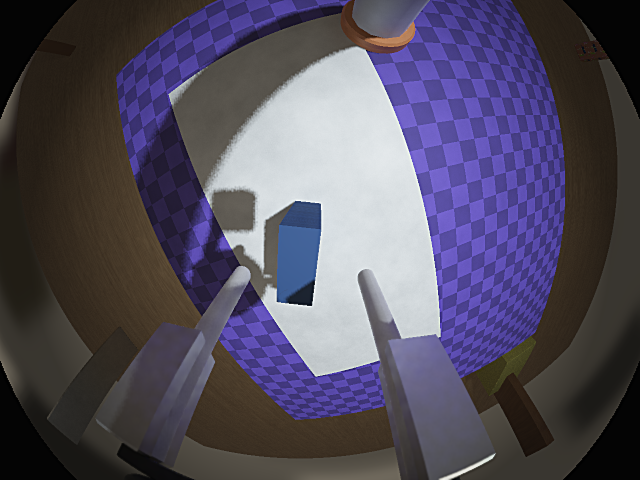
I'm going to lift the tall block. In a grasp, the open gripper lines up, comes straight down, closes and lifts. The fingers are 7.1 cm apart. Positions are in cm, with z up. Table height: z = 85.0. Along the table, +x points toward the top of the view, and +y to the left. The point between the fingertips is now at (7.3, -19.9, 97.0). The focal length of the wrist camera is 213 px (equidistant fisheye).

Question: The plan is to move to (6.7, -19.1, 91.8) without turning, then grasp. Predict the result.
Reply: It's held firmly, and lifts cleanly.
